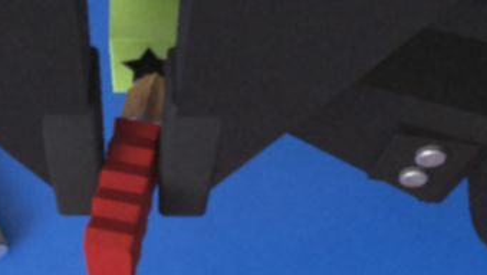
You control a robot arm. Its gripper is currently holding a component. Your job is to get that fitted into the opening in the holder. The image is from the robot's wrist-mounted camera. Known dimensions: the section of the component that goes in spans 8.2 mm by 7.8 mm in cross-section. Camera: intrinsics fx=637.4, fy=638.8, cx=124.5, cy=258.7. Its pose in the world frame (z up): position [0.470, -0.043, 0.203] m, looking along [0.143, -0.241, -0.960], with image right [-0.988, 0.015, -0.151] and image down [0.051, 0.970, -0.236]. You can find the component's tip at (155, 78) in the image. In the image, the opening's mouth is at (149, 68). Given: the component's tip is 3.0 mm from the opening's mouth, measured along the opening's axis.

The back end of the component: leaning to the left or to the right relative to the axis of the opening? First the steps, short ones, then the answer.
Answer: Tip at (155, 78)
30 mm back along its center line: (118, 233)
If it were straight, that would be at (157, 235)
The difference has a component of 39.5 px to the left
At about 6.52 px/mm, that's 39.5 / 6.52 = 6.1 mm
Its back end leans asin(6.1 / 30) = 12° that way, so its tip points to the right
=> left

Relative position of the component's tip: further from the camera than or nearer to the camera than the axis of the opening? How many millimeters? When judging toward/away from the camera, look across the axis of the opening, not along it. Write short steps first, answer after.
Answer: Tip at (155, 78), opening at (149, 68)
Gap along the axis ≈ 3.0 mm
Pushed straight in, it lands at (155, 64)
Its miss has a component of 3.1 px nearer to the camera
Scale that way ≈ 3.92 px/mm
Offset = 3.1 / 3.92 = 0.8 mm
=> nearer, 0.8 mm

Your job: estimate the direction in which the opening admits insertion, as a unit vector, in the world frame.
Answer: [0.00, -0.98, -0.18]

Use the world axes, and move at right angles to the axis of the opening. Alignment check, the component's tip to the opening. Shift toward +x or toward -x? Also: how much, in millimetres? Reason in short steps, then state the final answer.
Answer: Move to the right ≈ -1.2 mm, along [-0.99, 0.02, -0.11]
Move further from the camera ≈ 0.8 mm, along [0.11, 0.18, -0.98]
x: -1.2 × -0.99 + 0.8 × 0.11 = 1.3 mm
=> +x, 1.3 mm

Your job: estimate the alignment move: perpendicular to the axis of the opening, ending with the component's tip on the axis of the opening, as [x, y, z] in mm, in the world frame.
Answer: [1.3, 0.1, -0.6]

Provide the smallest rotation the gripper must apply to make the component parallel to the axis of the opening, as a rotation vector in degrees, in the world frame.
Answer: [-1, -2, 11]
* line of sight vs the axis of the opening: 49 degrees
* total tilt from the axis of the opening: 12 degrees
